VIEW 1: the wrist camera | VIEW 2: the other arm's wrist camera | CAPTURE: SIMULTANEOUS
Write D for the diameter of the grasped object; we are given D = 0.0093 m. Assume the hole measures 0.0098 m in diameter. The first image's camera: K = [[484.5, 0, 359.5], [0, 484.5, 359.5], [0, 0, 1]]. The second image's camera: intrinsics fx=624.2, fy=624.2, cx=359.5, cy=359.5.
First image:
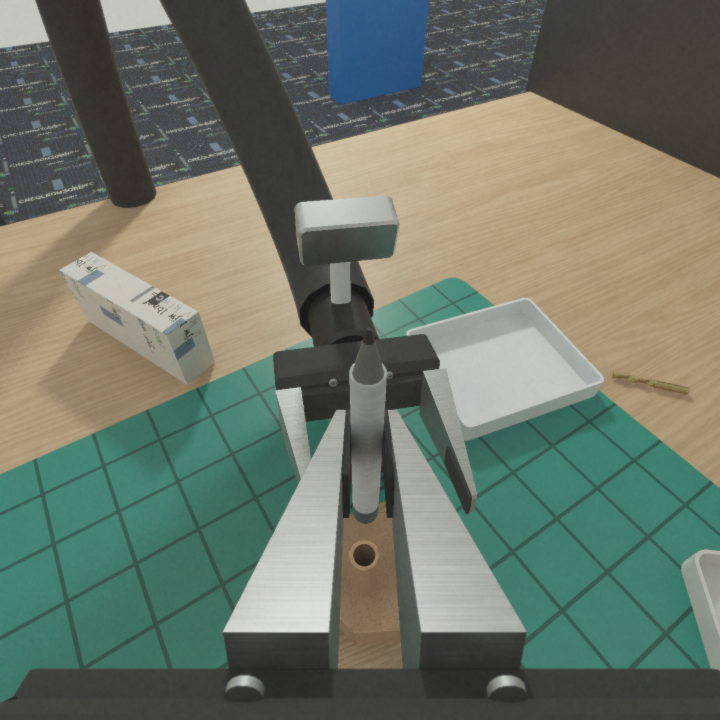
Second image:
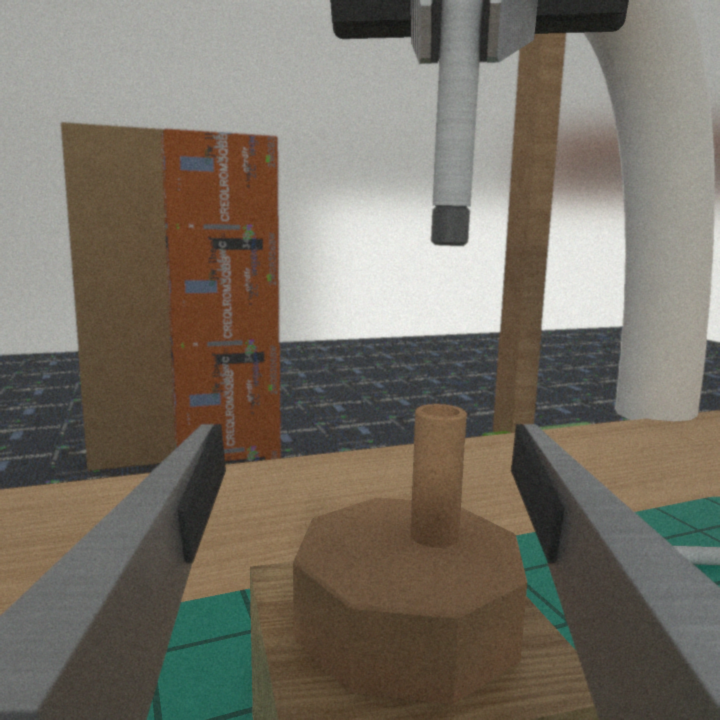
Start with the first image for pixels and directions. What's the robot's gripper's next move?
It's lined up and straight, so slide it straight in.
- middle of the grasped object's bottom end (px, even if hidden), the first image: (365, 512)
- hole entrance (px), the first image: (364, 555)
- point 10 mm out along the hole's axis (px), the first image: (364, 546)
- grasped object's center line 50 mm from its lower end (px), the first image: (366, 440)
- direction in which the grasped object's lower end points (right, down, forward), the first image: [0.00, 0.67, 0.75]
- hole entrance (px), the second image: (440, 410)
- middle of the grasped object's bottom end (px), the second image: (449, 245)
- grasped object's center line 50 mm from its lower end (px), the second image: (461, 25)
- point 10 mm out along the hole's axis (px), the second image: (442, 373)
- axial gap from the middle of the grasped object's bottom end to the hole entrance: 42.7 mm
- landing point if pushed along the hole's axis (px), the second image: (441, 411)
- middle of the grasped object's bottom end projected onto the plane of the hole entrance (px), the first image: (364, 554)
